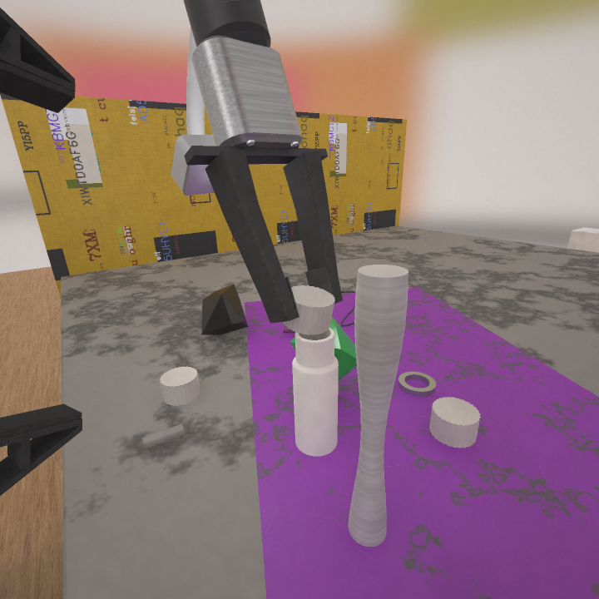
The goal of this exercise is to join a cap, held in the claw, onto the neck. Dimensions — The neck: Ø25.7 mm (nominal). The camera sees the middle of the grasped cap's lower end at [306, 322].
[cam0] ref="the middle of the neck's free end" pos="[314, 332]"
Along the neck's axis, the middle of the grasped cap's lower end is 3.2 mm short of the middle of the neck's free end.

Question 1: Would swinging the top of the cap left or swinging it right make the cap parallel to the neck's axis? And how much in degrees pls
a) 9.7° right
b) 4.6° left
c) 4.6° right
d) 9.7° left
d

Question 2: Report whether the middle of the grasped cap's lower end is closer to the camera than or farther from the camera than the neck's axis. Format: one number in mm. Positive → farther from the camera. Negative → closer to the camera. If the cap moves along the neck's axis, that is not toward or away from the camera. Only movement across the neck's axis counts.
10

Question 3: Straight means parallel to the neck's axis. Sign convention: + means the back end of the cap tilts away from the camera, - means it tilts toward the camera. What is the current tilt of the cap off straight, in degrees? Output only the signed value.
-5.2

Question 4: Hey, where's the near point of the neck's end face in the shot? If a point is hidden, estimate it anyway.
[315, 341]

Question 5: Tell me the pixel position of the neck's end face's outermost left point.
[295, 333]

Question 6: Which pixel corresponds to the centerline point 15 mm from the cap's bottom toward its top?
[309, 302]

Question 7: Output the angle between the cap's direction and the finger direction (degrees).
31.7°

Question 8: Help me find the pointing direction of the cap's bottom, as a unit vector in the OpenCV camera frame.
[-0.13, 0.89, 0.44]

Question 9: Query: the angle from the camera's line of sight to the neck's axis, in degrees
64.3°

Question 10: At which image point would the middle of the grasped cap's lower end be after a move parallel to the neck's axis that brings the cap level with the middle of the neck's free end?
[306, 326]

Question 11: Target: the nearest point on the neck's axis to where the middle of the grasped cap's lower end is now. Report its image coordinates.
[314, 328]
